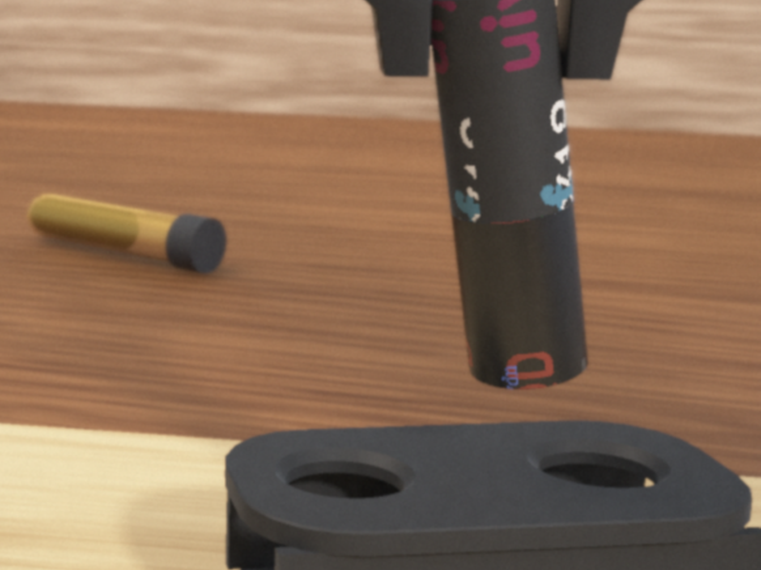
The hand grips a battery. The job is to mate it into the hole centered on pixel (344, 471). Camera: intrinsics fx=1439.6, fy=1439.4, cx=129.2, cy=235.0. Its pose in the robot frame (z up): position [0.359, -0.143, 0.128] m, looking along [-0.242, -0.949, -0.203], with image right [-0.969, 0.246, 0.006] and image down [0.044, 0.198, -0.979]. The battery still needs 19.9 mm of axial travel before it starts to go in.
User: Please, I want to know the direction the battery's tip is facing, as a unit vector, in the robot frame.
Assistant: [-0.20, -0.04, -0.98]
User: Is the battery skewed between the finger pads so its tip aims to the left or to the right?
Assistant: right
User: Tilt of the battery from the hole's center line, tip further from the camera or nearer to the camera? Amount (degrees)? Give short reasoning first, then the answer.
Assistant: If it were straight, the battery would be seen about 74° from end-on
It's seen about 66° from end-on
Its rear end leans 74 - 66 = 8° nearer to the camera, so its tip points further from the camera
Answer: further, 8 degrees
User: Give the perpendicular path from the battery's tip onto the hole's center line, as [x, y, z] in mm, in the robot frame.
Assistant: [32.2, -6.8, 0.0]
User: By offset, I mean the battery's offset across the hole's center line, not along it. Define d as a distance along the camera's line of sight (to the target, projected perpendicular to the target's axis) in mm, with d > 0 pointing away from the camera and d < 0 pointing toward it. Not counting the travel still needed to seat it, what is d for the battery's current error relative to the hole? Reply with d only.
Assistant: 8.5
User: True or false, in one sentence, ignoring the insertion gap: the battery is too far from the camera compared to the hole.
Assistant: True, it is too far from the camera.
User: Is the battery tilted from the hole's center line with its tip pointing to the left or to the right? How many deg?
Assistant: right, 9 degrees
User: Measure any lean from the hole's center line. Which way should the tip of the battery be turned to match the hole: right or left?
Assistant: Left
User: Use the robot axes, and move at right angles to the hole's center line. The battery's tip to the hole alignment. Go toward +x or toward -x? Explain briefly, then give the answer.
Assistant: Move to the right ≈ -31.8 mm, along [-0.89, 0.45, 0.00]
Move further from the camera ≈ -8.5 mm, along [-0.45, -0.89, 0.00]
x: -31.8 × -0.89 + -8.5 × -0.45 = 32.1 mm
Answer: +x
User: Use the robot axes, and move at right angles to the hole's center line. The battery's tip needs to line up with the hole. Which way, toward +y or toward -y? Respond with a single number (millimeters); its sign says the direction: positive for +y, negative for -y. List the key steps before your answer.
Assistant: Move to the right ≈ -31.8 mm, along [-0.89, 0.45, 0.00]
Move further from the camera ≈ -8.5 mm, along [-0.45, -0.89, 0.00]
y: -31.8 × 0.45 + -8.5 × -0.89 = -6.7 mm
Answer: -6.7
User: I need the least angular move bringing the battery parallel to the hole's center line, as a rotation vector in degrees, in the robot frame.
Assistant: [2, -11, 0]
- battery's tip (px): [528, 366]
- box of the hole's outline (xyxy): [285, 451, 404, 494]
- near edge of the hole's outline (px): [339, 493]
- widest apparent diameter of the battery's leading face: 119 px
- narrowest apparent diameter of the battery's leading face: 47 px
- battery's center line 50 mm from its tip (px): [500, 100]
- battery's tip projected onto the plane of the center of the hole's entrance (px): [521, 470]
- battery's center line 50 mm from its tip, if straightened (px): [545, 91]
